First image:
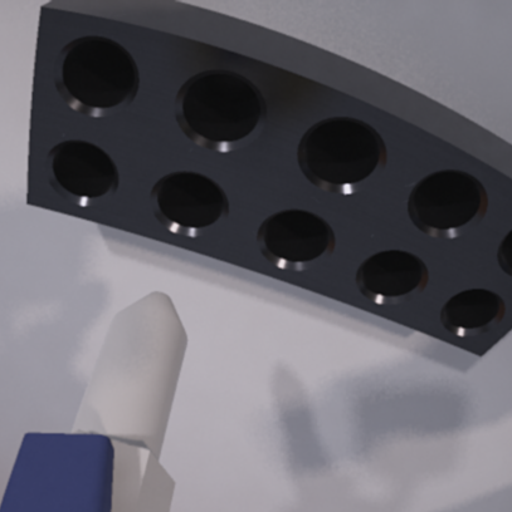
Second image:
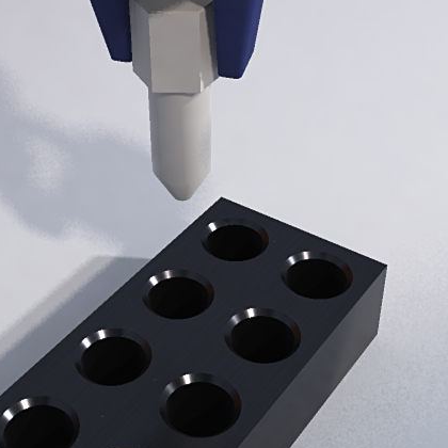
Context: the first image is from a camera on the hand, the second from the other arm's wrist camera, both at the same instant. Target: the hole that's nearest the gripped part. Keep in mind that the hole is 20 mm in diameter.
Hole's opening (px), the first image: (189, 205)
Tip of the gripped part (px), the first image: (159, 300)
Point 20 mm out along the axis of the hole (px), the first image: (174, 248)
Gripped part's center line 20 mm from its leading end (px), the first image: (137, 370)
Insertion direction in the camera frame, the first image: [0.15, -0.81, 0.57]
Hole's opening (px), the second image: (178, 293)
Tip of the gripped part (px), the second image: (182, 194)
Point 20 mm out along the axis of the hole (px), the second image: (176, 246)
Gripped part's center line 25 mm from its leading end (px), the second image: (180, 123)
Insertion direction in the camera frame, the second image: [0.04, 0.80, 0.60]
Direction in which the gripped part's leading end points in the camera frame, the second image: [0.04, 0.80, 0.60]
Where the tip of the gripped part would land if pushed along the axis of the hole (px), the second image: (185, 299)
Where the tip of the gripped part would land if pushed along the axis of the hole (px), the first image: (194, 196)
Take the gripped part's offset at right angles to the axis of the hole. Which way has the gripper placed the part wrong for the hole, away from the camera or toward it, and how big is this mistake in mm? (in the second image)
Toward the camera, 2.7 mm.
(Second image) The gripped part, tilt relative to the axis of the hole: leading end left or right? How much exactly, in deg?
0 deg
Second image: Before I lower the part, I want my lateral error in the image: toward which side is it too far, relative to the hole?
The right.
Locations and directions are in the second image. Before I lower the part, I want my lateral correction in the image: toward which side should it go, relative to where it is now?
The left.
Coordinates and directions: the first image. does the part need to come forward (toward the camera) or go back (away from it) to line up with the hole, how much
back, 3.5 mm
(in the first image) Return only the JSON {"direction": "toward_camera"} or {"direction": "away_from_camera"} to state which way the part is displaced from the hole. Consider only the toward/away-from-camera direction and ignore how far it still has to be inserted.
{"direction": "toward_camera"}
